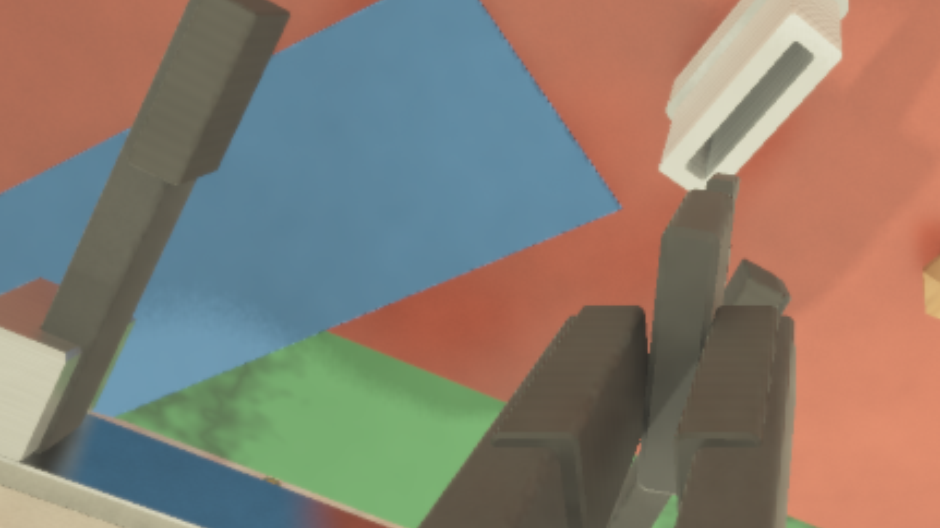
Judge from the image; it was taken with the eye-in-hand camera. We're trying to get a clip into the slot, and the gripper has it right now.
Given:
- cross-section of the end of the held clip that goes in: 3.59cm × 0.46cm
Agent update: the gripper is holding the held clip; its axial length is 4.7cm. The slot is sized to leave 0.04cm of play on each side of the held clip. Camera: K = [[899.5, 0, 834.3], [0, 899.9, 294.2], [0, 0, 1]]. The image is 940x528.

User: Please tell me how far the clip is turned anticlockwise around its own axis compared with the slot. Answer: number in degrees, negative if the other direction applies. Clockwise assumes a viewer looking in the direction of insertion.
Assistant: 32
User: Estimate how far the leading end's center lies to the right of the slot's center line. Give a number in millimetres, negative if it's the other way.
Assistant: -2
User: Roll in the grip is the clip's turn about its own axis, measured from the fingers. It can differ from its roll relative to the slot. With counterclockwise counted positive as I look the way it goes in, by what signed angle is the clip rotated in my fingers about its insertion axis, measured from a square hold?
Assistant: -9°
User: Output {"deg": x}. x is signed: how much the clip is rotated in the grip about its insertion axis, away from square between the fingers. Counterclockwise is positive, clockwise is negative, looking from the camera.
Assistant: {"deg": -9}
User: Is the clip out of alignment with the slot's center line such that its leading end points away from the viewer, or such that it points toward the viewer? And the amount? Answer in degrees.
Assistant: 16° away
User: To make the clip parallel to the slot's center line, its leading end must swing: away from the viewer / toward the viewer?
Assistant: toward
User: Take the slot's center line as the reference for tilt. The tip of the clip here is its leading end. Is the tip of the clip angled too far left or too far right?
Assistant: Too far right
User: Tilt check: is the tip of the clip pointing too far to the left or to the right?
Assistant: right
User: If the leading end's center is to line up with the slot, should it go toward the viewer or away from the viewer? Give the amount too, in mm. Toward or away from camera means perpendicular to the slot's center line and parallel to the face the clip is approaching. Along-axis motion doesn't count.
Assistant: 14 mm toward
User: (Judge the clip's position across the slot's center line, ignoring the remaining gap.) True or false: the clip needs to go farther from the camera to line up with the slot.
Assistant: False
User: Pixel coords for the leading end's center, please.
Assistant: [716, 259]
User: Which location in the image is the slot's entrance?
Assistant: [747, 114]
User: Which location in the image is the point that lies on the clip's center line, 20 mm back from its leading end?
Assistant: [702, 299]
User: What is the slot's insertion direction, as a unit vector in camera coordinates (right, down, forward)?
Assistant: [-0.02, -0.61, 0.79]
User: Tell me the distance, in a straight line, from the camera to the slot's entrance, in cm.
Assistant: 18.5 cm
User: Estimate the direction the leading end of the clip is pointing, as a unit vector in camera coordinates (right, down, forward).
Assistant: [0.00, -0.36, 0.93]
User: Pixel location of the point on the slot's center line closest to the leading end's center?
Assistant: [736, 194]
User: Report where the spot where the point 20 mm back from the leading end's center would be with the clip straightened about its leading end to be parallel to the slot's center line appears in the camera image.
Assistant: [706, 329]
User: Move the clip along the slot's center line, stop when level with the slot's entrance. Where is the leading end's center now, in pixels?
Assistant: [729, 174]
